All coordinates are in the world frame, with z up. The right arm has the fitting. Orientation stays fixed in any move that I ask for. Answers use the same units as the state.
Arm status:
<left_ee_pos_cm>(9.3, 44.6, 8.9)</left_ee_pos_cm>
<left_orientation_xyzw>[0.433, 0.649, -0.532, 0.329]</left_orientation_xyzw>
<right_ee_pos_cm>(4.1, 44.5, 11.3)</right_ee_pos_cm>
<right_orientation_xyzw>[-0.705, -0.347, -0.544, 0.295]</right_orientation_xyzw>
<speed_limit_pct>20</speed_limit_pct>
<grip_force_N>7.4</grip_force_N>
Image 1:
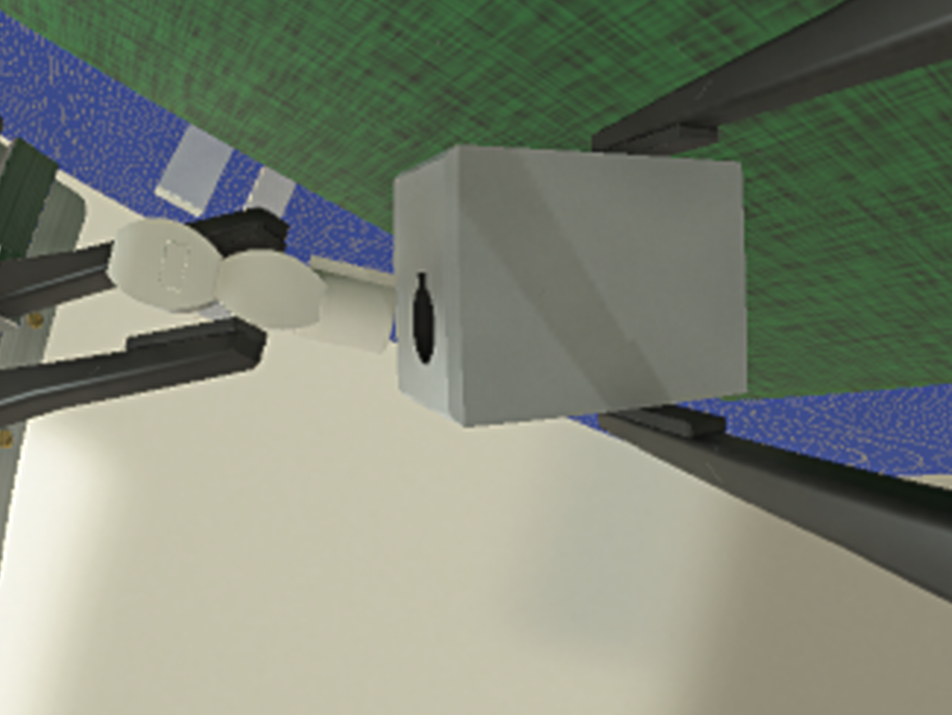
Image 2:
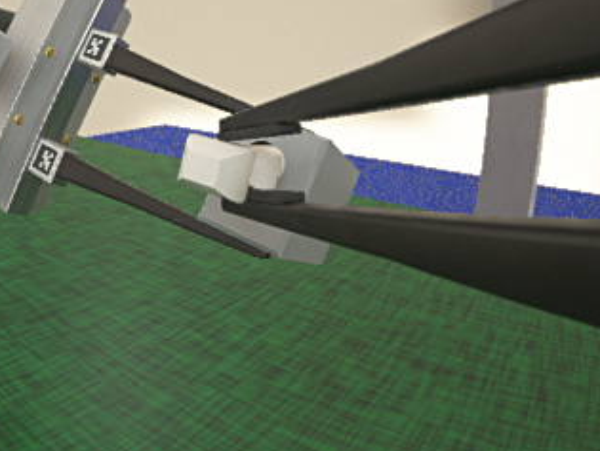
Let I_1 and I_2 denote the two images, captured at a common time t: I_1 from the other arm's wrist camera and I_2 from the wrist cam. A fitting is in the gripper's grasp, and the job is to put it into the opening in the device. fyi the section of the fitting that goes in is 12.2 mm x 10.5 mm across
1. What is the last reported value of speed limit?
20%

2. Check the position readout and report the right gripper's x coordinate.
4.1
